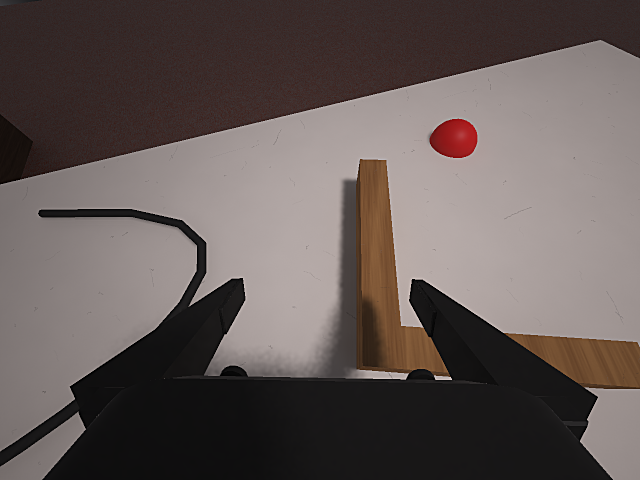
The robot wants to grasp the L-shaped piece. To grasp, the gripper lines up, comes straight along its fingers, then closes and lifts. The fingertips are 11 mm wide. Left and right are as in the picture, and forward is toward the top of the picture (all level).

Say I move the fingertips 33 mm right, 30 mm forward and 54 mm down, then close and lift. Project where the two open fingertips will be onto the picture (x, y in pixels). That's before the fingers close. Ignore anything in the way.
(321, 273) and (428, 274)

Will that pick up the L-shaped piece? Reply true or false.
true
